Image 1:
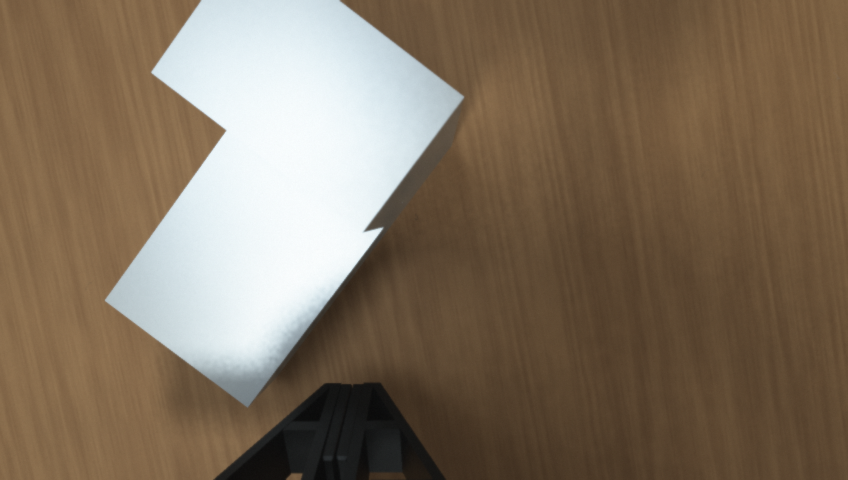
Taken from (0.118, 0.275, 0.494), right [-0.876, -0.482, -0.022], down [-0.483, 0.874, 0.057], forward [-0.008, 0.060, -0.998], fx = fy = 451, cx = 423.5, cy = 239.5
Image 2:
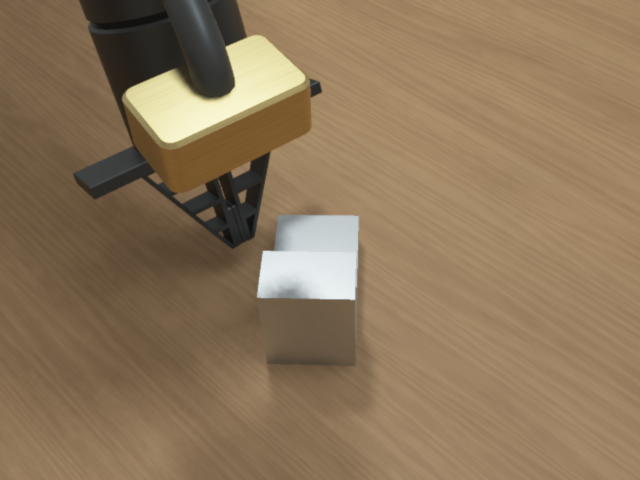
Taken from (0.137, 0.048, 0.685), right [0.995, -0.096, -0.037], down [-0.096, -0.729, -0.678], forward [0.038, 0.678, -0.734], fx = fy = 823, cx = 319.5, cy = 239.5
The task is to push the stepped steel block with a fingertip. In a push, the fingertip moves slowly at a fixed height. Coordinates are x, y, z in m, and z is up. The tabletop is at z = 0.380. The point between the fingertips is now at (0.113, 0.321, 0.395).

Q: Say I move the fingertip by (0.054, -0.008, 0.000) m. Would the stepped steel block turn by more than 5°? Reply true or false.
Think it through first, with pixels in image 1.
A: The push goes from (354, 402) to (161, 257).
In image 1, it goes mostly left.
The center of mass is at (301, 185).
The push's line passes below the center of mass.
Pushing left, below the center of mass, turns it clockwise.
Answer: true
